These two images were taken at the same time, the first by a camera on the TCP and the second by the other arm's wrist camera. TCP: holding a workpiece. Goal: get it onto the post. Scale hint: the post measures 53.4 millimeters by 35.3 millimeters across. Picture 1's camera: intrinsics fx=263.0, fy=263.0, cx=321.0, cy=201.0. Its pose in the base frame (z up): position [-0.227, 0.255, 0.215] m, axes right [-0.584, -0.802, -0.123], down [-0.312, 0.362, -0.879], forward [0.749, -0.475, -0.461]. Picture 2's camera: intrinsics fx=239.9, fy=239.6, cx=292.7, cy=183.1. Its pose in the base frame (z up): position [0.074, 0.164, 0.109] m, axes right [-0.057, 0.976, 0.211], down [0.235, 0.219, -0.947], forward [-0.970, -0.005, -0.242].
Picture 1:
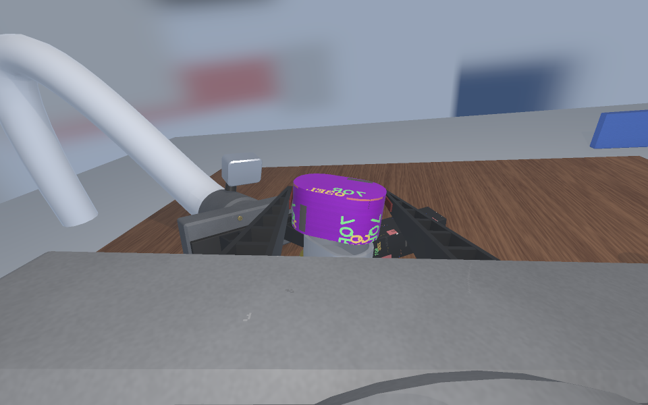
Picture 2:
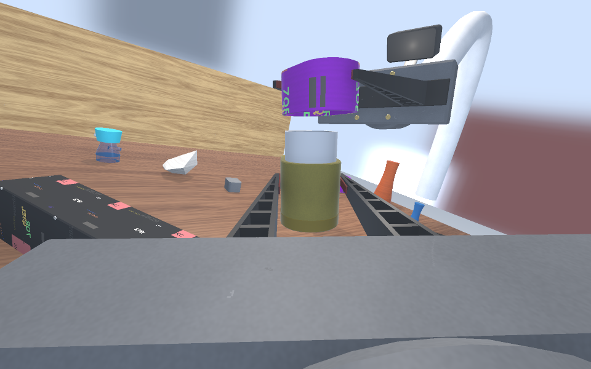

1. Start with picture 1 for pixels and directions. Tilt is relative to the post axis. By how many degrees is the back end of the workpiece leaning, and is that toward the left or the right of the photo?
2°, toward the right.

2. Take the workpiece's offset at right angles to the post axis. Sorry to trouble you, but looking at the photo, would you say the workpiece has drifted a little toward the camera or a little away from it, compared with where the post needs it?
toward

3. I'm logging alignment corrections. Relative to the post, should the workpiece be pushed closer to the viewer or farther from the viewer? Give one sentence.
It should be pushed farther from the viewer.

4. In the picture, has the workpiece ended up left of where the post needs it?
Yes

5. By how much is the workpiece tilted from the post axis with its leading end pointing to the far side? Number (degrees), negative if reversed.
1

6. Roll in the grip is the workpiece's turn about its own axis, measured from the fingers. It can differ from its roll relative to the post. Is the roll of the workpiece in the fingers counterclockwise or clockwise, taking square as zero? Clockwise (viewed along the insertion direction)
clockwise

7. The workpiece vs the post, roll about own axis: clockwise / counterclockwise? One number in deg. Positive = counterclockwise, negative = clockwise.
32

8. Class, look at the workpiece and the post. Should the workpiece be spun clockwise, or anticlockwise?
clockwise

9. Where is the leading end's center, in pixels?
[335, 226]

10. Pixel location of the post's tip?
[337, 238]

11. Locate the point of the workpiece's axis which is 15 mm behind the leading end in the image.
[337, 205]

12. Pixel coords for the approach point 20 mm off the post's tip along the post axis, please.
[339, 212]

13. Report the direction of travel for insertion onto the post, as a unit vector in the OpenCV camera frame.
[-0.04, 0.93, 0.35]

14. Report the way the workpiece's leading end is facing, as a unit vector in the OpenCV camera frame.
[-0.08, 0.93, 0.37]

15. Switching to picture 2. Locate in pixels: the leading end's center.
[317, 113]

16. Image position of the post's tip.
[309, 131]

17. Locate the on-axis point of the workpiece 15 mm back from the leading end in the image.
[318, 91]

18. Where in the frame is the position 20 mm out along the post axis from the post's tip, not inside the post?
[310, 101]

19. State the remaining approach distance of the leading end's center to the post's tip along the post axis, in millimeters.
12.1 mm

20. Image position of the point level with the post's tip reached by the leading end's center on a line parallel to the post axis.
[317, 131]

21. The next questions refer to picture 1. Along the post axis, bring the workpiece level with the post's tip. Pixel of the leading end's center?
[333, 242]
